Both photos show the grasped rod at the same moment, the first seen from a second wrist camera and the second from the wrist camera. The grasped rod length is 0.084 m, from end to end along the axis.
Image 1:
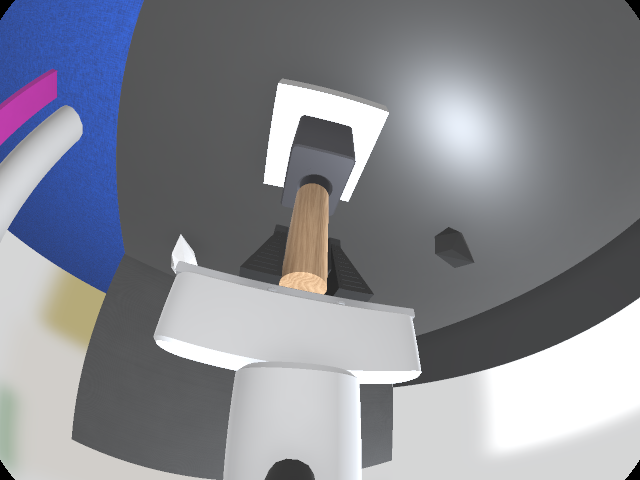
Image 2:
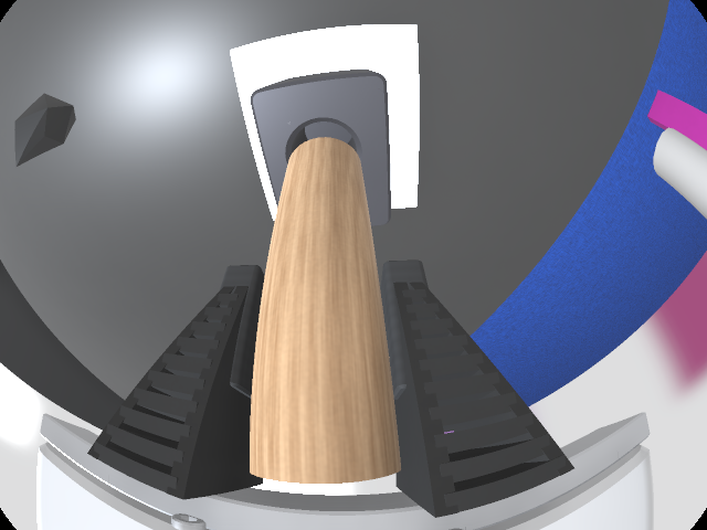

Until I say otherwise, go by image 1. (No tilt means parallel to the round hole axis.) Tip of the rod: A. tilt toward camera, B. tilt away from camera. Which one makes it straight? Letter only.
A
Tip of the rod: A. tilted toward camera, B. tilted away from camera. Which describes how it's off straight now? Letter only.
B
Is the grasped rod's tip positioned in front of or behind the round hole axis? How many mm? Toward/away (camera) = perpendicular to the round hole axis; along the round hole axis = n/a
1.4 mm in front
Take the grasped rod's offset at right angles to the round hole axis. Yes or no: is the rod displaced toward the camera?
Yes
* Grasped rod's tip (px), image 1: (312, 197)
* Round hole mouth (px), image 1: (314, 188)
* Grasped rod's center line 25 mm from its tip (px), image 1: (310, 217)
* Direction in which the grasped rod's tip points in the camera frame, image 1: [0.04, -0.68, 0.73]
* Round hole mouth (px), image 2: (323, 154)
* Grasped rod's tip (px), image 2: (324, 170)
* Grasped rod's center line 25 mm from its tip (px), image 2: (322, 219)
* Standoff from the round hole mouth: 12.9 mm
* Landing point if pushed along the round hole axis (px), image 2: (326, 157)
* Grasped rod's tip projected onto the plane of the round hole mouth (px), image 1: (313, 186)
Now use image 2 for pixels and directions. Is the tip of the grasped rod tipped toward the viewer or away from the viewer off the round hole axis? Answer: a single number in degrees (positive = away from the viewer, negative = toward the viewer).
-8
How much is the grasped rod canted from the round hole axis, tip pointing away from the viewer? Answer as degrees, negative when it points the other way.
-8
